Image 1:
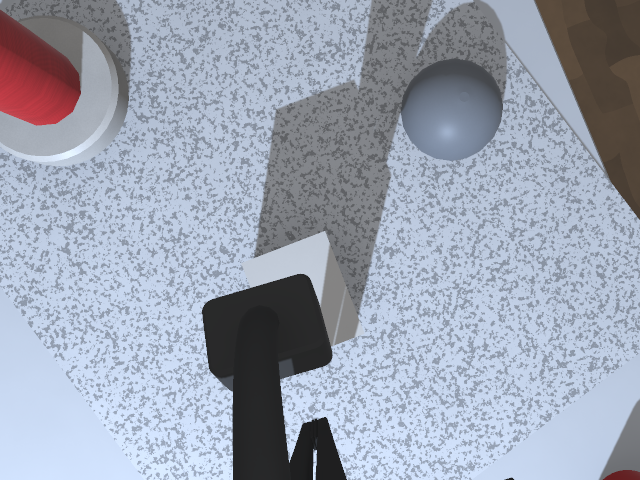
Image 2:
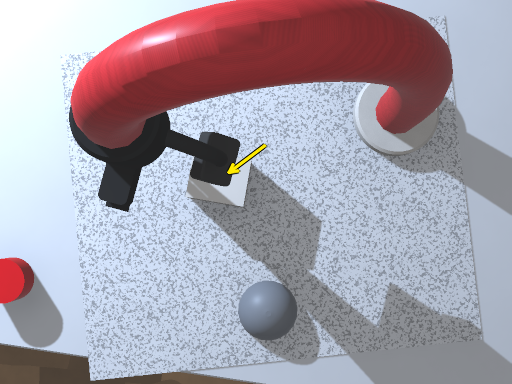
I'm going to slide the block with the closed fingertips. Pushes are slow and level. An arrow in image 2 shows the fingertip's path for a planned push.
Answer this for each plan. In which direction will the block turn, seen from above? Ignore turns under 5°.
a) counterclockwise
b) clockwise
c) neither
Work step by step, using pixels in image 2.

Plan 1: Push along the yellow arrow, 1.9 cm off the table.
Center of mass: (219, 179)
Path: (264, 145) to (229, 172)
Looking along the push, its line passes 0.1 cm right of the center of mass.
The fingertip meets that side 43° from head-on, so it slides along it, and the force ends up left of the center of mass.
That turns it clockwise.
Answer: b
